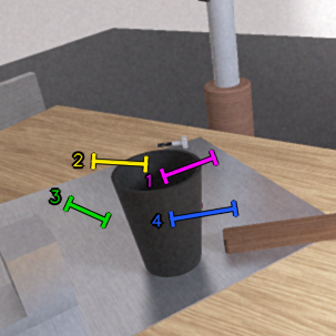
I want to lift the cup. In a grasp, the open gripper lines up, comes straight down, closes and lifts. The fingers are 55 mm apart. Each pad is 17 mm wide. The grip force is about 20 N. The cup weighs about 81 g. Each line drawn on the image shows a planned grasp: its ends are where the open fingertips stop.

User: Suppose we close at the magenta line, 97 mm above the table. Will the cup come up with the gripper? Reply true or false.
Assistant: true
